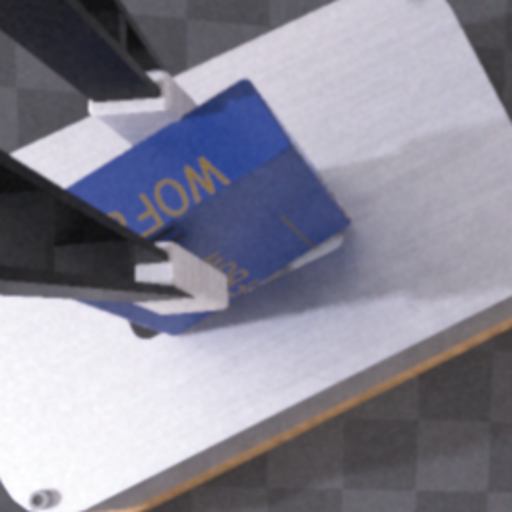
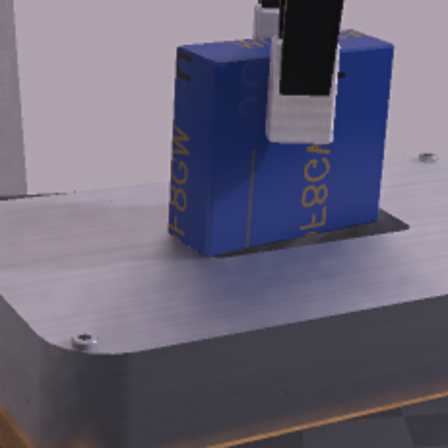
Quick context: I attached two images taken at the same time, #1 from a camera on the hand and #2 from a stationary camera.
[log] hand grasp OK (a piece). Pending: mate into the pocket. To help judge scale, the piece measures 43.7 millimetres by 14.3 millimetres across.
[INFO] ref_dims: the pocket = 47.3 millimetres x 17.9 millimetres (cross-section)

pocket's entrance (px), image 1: (225, 255)
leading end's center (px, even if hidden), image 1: (245, 252)
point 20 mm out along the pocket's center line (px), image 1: (179, 223)
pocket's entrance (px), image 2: (295, 228)
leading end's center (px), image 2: (275, 227)
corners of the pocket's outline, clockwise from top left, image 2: (171, 227), (368, 201), (415, 229), (212, 259)
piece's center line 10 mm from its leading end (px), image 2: (279, 180)
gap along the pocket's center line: 0.1 mm
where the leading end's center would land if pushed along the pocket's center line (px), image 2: (275, 228)
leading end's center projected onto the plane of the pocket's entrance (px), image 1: (246, 252)
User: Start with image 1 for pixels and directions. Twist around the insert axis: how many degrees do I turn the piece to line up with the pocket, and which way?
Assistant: 7°, clockwise
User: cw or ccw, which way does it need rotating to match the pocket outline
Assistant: cw
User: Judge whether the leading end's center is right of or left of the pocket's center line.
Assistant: right
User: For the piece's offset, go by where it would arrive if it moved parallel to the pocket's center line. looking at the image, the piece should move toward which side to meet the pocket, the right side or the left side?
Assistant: the left side
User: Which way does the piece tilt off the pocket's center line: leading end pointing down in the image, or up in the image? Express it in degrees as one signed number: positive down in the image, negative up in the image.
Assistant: 0
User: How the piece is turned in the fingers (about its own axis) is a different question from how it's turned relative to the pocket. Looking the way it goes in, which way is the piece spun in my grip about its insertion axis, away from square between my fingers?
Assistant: Counterclockwise
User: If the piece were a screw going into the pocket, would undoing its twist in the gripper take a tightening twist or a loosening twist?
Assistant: It would take a tightening twist of 29 degrees.
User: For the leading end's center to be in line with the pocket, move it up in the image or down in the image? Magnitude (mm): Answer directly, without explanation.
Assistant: 0.5 mm down
